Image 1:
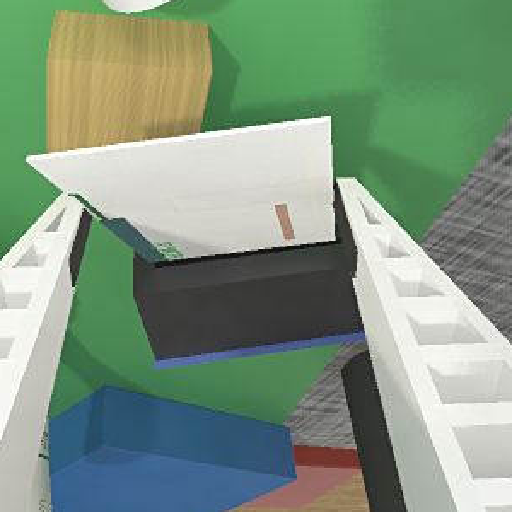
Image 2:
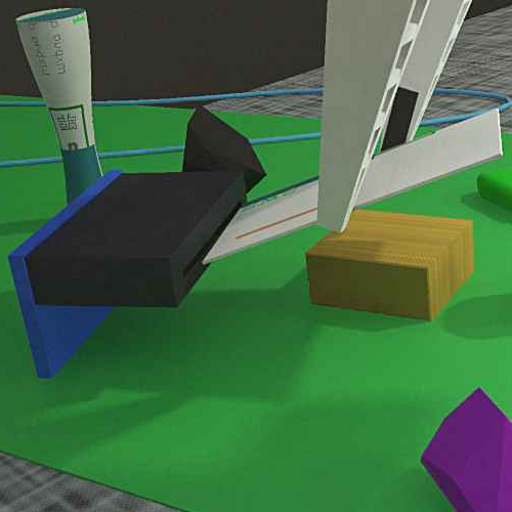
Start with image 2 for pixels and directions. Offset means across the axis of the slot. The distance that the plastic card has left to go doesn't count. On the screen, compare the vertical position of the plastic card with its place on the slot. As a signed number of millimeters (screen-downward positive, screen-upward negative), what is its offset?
-1.3 mm
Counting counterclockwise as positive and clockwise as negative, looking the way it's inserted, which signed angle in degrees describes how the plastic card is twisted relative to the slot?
-3.1°
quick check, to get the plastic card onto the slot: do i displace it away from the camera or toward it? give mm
toward the camera, 1.9 mm
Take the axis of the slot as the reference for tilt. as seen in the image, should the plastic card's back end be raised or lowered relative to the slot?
it should be lowered.
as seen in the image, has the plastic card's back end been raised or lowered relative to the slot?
it's been raised.
